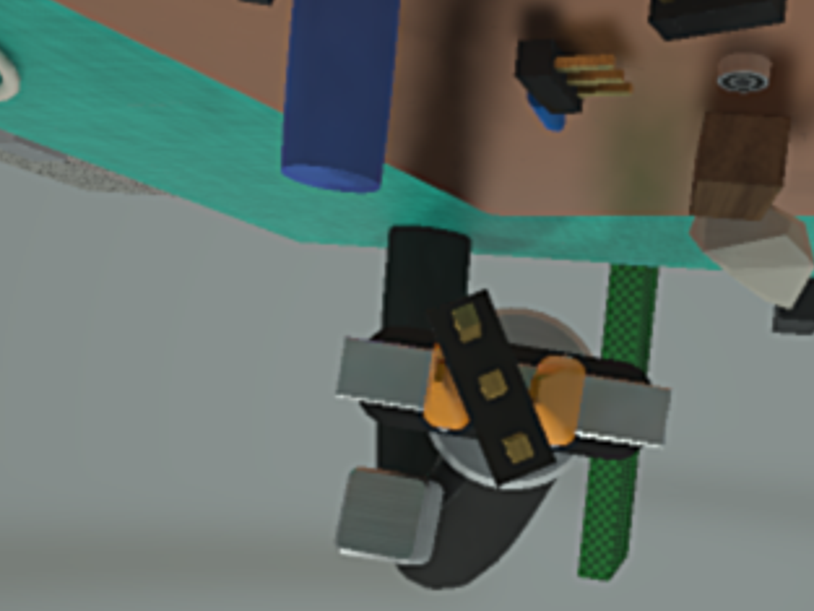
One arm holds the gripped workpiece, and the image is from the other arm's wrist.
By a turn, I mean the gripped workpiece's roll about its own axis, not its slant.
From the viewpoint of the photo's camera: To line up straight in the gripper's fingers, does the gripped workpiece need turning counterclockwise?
no
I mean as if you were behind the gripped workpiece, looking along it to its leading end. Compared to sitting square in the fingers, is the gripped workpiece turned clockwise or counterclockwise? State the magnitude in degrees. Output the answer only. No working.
31° clockwise
